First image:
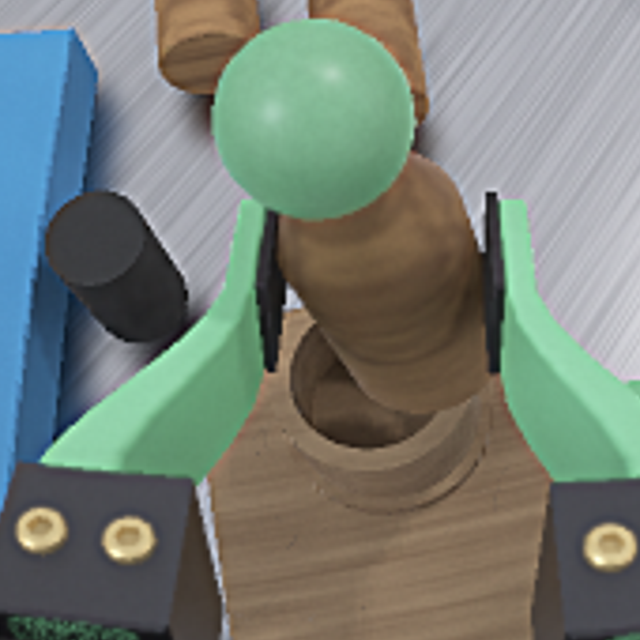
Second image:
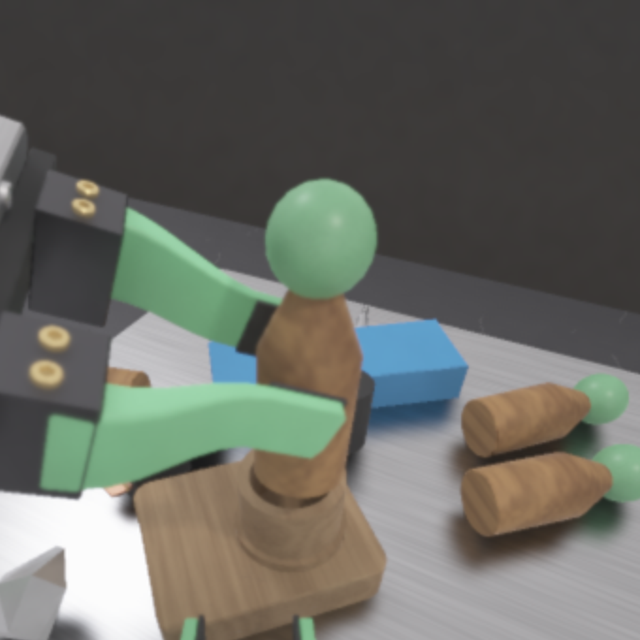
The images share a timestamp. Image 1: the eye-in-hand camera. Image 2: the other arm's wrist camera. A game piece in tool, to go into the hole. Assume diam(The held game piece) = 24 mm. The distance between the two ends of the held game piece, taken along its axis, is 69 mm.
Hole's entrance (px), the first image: (369, 373)
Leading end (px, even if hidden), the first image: (426, 340)
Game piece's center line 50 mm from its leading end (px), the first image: (334, 160)
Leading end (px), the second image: (298, 467)
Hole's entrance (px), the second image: (291, 475)
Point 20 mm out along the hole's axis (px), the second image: (293, 426)
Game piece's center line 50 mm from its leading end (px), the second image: (316, 283)
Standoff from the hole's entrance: 14.6 mm
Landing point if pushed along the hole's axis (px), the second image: (296, 502)
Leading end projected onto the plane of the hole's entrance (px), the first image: (435, 371)
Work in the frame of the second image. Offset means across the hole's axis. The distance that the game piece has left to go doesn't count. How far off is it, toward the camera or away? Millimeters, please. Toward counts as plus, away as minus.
+10.4 mm
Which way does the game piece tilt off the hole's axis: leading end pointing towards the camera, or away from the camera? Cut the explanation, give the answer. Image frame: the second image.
Towards
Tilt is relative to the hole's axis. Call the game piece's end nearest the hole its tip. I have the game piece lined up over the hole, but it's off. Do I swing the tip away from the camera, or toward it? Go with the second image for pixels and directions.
Away from the camera.
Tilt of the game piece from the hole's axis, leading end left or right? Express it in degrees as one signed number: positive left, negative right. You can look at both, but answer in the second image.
2
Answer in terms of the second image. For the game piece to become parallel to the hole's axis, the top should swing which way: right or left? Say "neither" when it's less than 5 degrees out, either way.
neither
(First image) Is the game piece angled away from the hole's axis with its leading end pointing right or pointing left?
Right
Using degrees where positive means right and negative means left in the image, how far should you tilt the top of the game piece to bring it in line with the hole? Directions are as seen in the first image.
5°
